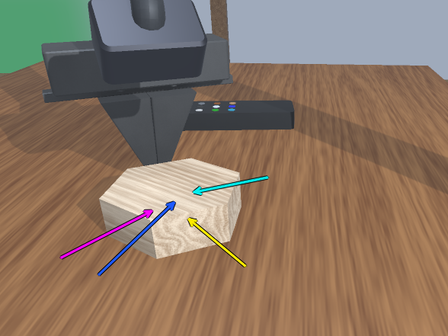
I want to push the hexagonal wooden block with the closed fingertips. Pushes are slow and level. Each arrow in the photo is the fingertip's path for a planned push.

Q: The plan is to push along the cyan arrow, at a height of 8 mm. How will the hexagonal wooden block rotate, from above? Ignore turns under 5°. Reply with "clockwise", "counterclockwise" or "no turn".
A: counterclockwise
